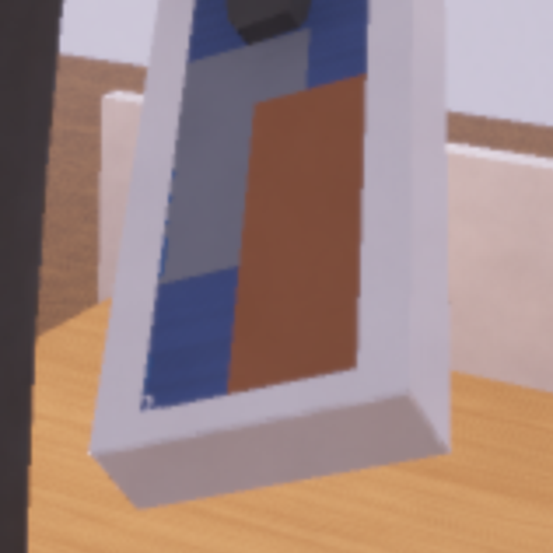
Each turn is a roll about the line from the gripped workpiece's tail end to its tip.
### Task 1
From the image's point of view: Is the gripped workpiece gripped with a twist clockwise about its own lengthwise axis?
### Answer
Yes
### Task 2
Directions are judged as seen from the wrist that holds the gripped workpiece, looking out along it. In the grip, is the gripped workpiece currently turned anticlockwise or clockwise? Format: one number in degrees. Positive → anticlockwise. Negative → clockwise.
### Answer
4.1
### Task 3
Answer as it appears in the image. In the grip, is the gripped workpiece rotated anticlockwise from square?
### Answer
No
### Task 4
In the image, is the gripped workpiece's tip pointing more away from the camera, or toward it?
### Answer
Toward
